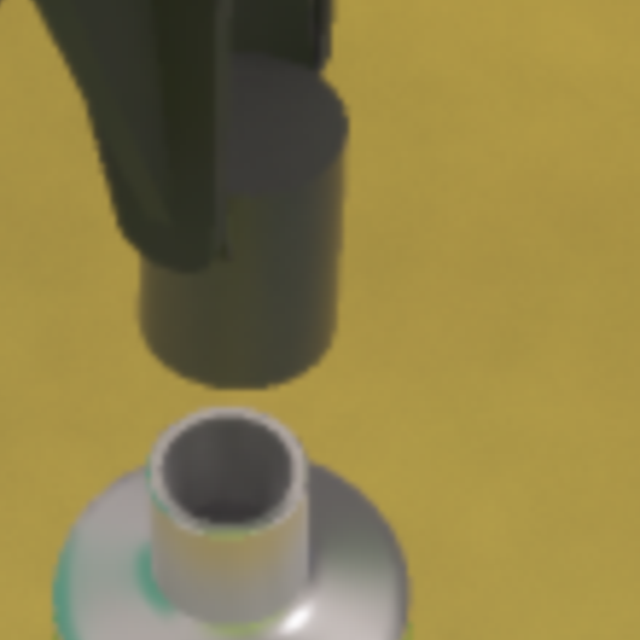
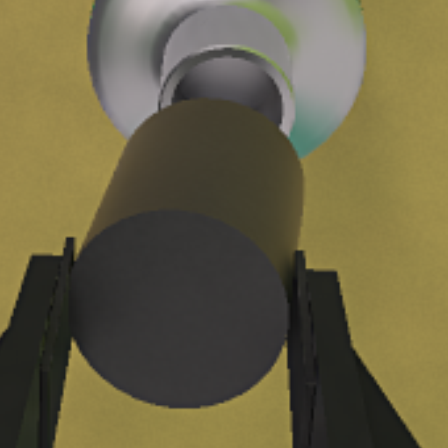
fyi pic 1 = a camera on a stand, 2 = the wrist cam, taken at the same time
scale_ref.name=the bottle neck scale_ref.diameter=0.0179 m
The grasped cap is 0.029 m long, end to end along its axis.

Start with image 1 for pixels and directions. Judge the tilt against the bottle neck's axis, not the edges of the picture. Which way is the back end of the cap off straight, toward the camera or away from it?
Away from the camera, by 5.5°.
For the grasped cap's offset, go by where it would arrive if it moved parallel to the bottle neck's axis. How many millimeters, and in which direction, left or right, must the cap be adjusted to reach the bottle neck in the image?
1.5 mm, left
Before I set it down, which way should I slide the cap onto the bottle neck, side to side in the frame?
Left
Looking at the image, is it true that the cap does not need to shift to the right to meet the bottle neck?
Yes
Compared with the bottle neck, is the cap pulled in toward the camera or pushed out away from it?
Pushed out
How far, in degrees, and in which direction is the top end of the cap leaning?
2.5° to the right
